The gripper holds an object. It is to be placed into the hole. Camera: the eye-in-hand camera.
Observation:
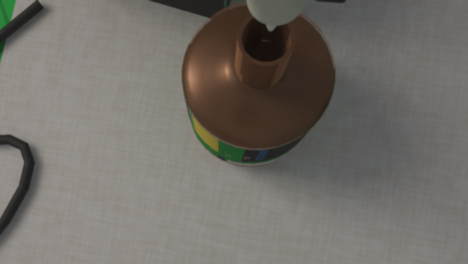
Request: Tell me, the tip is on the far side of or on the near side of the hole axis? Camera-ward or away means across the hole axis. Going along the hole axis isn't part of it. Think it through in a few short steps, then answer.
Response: Tip at (270, 28), hole at (266, 38)
Gap along the axis ≈ 11.6 mm
Pushed straight in, it lands at (266, 44)
Its miss has a component of 6.1 px to the near side
Scale that way ≈ 3.01 px/mm
Offset = 6.1 / 3.01 = 2.0 mm
Final answer: near side
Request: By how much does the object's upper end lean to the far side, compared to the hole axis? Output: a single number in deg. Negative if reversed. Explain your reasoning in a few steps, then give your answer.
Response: Tip at (270, 28)
10 mm back along its center line: (272, 15)
If it were straight, that would be at (275, 11)
The difference has a component of 4.2 px to the near side
At about 3.51 px/mm, that's 4.2 / 3.51 = 1.2 mm
Its upper end leans asin(1.2 / 10) = 7° that way, so its tip points to the far side
Final answer: -7
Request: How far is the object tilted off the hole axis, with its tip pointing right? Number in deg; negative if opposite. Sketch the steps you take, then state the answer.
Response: Tip at (270, 28)
10 mm back along its center line: (272, 15)
If it were straight, that would be at (275, 11)
The difference has a component of 1.1 px left
At about 3.65 px/mm, that's 1.1 / 3.65 = 0.3 mm
Its upper end leans asin(0.3 / 10) = 2° that way, so its tip points right
Final answer: +2
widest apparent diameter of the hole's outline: 50 px
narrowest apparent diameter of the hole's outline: 47 px
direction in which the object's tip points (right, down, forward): [0.14, -0.01, 0.99]
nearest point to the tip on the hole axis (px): (270, 21)
